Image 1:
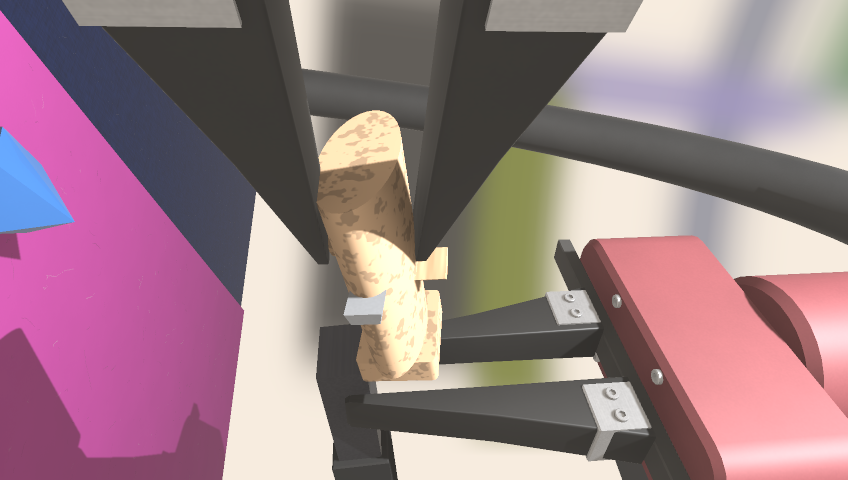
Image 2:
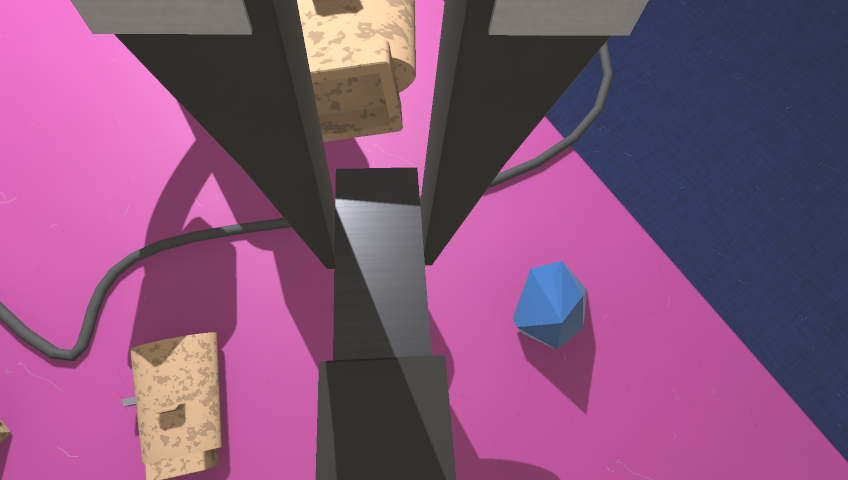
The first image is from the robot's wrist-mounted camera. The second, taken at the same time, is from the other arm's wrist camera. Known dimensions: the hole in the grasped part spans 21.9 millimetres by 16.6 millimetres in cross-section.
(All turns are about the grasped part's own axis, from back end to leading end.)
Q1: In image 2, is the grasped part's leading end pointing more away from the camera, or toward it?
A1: toward
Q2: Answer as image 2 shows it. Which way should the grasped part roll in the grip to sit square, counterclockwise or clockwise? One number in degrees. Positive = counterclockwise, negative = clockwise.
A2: -10
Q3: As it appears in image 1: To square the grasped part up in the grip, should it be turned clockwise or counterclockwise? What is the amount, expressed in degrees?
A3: 10 deg counterclockwise
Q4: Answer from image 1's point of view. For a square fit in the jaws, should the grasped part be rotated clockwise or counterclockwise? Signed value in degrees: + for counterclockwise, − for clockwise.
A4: 10
